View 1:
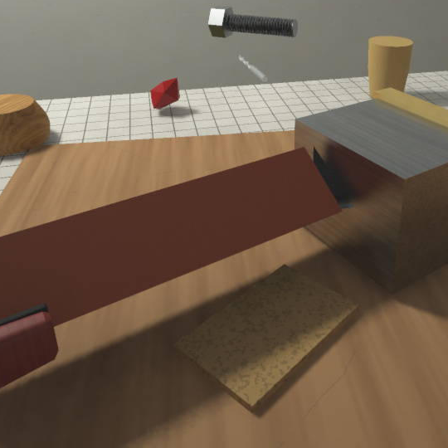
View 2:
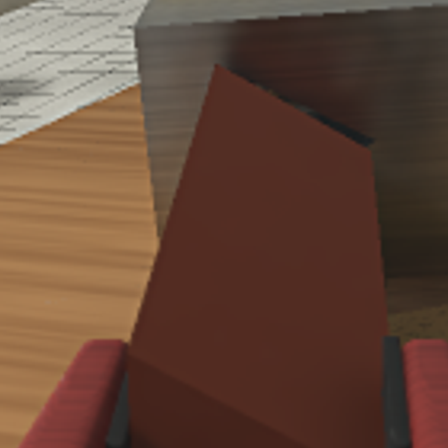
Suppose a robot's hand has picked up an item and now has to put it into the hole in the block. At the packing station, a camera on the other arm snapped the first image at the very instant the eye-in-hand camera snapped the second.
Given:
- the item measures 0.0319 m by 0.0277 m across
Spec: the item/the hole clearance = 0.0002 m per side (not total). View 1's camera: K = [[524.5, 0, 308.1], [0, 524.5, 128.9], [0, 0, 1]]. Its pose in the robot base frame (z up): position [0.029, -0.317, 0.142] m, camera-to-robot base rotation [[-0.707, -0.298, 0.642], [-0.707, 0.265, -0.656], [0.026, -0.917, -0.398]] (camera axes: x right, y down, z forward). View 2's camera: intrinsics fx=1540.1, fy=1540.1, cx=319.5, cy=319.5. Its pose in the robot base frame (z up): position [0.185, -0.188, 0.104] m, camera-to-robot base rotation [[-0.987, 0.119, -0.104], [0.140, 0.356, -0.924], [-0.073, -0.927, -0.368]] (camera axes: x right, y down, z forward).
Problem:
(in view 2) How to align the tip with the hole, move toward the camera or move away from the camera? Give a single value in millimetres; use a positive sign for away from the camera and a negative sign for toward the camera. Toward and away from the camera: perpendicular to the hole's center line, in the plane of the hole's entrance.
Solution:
1
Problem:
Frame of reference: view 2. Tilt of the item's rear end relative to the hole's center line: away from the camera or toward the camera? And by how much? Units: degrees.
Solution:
0°
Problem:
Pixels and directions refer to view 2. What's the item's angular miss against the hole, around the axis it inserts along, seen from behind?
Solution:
4 degrees clockwise
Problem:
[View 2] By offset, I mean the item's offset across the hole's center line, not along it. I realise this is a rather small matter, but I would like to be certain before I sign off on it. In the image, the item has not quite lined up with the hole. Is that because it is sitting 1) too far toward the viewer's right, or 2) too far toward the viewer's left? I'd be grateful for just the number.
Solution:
2
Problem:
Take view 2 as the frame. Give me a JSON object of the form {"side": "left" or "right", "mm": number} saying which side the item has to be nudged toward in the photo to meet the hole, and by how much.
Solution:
{"side": "right", "mm": 1}
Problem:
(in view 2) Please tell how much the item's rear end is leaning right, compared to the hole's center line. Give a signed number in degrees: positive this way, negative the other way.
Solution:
0
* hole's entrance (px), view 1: (325, 188)
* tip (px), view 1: (314, 189)
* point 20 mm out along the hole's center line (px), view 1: (287, 202)
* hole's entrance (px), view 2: (274, 147)
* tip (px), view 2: (269, 150)
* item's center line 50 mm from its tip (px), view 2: (257, 240)
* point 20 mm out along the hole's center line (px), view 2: (271, 178)
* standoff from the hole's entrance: 5 mm
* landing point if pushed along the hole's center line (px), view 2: (269, 142)
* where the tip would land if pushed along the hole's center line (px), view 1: (324, 185)
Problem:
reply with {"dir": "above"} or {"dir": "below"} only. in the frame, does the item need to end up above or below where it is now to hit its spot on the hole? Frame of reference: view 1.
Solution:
{"dir": "below"}
